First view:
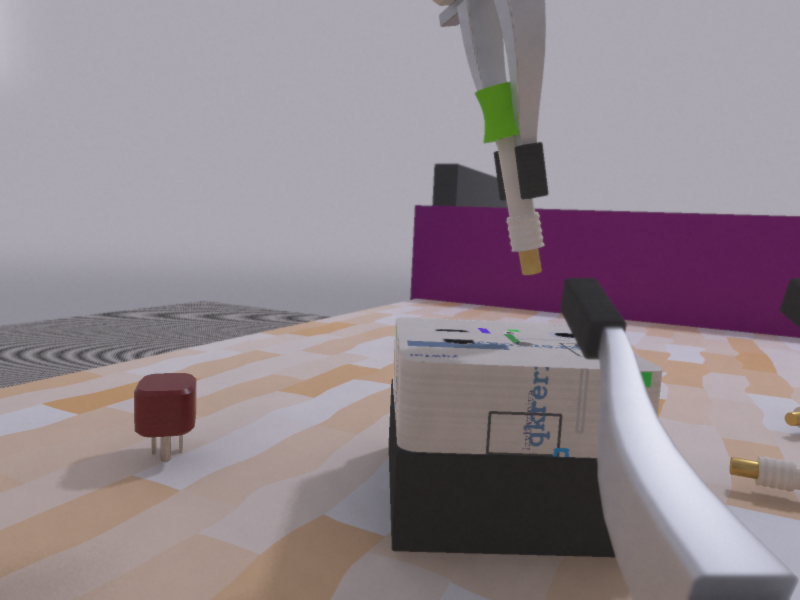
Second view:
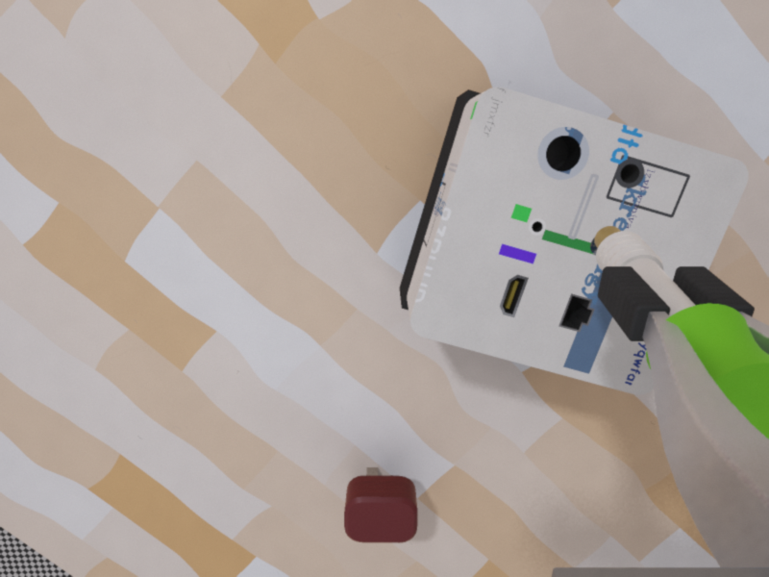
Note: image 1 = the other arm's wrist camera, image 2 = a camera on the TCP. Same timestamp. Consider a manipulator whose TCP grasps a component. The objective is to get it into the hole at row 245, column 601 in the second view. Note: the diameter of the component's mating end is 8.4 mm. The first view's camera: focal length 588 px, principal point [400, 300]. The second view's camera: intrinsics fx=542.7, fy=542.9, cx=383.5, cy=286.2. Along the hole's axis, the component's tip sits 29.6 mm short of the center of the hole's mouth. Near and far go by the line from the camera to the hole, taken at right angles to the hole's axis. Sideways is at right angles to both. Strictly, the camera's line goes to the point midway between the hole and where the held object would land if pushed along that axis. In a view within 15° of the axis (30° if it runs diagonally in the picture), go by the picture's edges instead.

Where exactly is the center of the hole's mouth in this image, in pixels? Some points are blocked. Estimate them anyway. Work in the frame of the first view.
[523, 343]
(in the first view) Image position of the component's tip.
[532, 272]
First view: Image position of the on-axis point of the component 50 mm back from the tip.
[512, 158]
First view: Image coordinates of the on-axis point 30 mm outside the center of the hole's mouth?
[528, 273]
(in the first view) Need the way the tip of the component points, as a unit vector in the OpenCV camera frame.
[0.20, 0.96, 0.18]
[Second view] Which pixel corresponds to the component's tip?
[607, 237]
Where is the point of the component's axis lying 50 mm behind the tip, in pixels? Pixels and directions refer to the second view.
[679, 324]
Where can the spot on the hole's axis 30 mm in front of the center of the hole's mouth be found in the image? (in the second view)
[638, 262]
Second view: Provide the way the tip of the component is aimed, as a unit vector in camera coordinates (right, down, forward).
[0.02, -0.49, 0.87]
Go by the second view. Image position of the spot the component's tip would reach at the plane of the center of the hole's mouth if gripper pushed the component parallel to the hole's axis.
[575, 224]
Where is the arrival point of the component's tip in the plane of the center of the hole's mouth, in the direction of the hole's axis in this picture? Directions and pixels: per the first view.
[527, 338]
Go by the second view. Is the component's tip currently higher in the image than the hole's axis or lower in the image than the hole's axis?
higher
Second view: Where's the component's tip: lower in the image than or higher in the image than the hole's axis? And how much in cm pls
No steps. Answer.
higher, 0.3 cm
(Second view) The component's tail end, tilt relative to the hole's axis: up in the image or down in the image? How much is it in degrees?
down, 14°
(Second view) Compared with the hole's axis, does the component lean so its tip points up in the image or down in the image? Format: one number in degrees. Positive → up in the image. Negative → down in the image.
14
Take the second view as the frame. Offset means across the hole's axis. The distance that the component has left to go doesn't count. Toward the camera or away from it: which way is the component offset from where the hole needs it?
Toward
